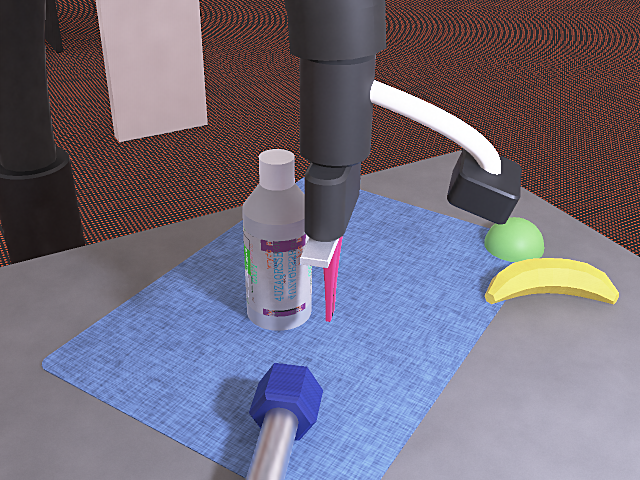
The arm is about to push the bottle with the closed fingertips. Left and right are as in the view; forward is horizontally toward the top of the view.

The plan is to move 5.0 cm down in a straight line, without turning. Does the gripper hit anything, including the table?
Yes
